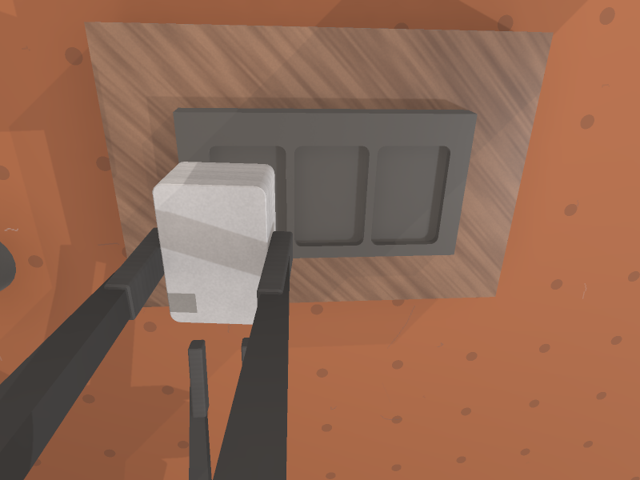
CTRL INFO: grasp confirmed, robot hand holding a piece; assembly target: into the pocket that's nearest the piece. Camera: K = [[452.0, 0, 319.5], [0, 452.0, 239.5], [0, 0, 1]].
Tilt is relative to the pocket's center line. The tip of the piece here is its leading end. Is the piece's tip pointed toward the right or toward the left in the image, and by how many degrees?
Toward the right, 6°

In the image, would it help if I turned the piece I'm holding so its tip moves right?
No

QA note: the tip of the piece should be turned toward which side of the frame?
Left

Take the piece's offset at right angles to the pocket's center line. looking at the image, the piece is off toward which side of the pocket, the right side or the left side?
the left side

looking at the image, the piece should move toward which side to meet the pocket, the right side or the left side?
the right side

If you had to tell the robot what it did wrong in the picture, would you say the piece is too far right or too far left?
I'd say it's too far left.

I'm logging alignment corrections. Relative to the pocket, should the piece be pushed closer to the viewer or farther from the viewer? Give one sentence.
It should be pushed farther from the viewer.

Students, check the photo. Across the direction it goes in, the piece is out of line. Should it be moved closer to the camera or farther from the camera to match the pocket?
Farther

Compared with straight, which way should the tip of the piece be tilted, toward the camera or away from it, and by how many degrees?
Away from the camera, 2°

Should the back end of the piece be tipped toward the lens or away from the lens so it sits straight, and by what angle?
Toward the lens, 2°

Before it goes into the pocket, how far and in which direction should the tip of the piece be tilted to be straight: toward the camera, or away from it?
2° away from the camera
